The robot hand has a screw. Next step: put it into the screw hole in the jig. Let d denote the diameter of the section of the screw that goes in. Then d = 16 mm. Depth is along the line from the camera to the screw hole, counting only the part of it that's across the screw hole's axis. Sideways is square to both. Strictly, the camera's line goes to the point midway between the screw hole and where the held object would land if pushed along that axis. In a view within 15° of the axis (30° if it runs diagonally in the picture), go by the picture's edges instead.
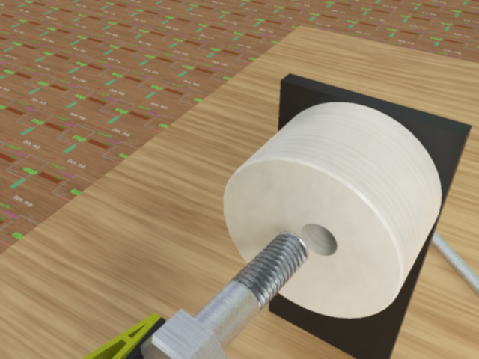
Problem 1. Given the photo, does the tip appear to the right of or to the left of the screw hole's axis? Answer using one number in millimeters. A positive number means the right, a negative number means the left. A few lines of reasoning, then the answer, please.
Tip at [293, 246], screw hole at [318, 239]
Gap along the axis ≈ 9.3 mm
Pushed straight in, it lands at [303, 233]
Its miss has a component of 15.9 px to the left
Scale that way ≈ 2.42 px/mm
Offset = 15.9 / 2.42 = 6.6 mm
Answer: -6.6

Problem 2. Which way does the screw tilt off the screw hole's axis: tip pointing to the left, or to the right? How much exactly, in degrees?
5° right

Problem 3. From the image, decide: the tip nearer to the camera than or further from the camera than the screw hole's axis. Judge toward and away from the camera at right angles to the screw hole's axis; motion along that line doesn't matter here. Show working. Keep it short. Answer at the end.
Tip at [293, 246], screw hole at [318, 239]
Gap along the axis ≈ 9.3 mm
Pushed straight in, it lands at [303, 233]
Its miss has a component of 3.9 px further from the camera
Scale that way ≈ 1.55 px/mm
Offset = 3.9 / 1.55 = 2.5 mm
Answer: further
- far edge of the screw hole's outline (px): [310, 249]
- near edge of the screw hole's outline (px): [327, 229]
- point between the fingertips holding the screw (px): [200, 344]
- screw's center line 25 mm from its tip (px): [257, 283]
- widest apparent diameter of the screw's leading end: 36 px
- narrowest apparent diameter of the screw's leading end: 22 px
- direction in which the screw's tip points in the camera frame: [0.61, -0.46, 0.64]
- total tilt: 5°
